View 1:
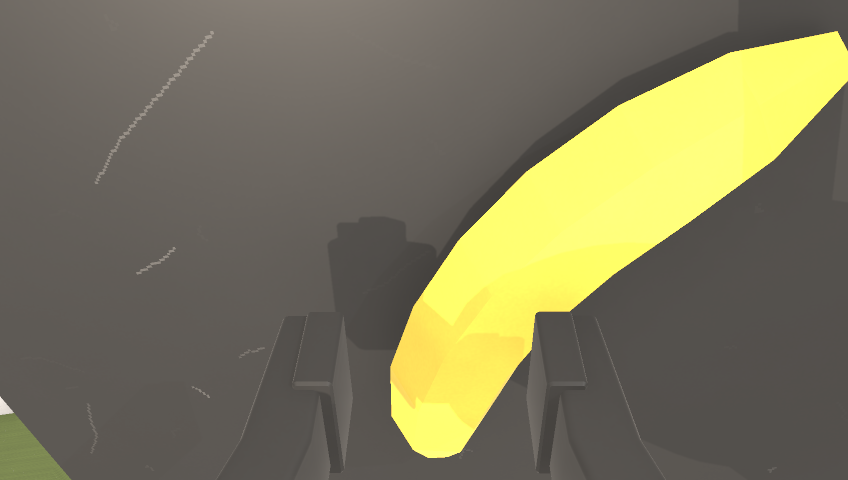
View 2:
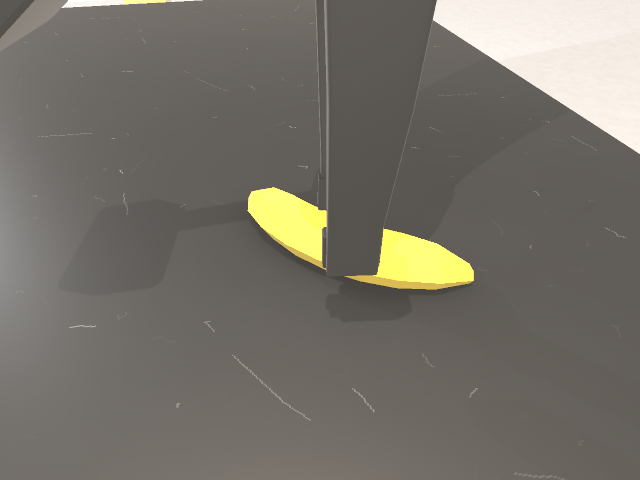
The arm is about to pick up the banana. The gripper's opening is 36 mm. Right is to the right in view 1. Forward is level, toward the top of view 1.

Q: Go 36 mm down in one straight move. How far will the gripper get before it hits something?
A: About 9 mm
